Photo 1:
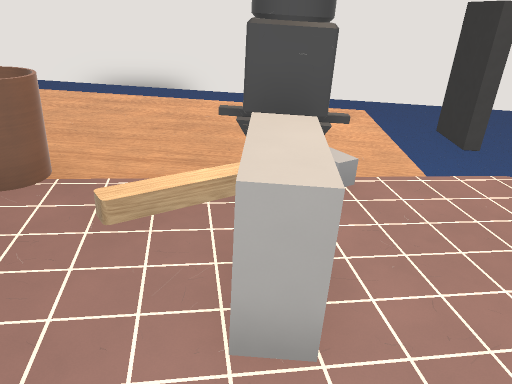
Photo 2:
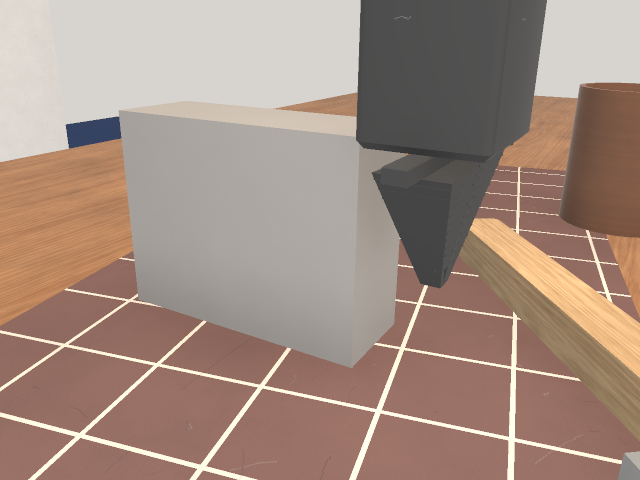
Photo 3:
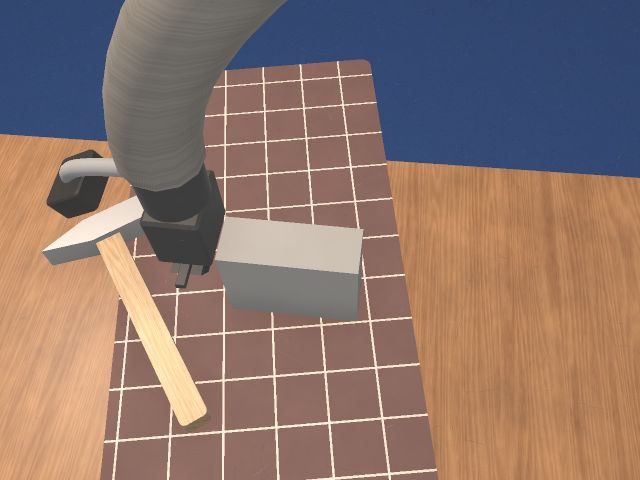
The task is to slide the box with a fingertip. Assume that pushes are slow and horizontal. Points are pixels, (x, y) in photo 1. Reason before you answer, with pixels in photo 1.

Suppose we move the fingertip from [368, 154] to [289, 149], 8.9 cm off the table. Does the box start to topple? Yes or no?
Center of mass: [279, 218]
The push is 8.9 cm up, and the edge of the base is 2.2 cm past the center of mass.
Tipping takes table friction over about 0.2, and most tables have more.
Answer: Yes
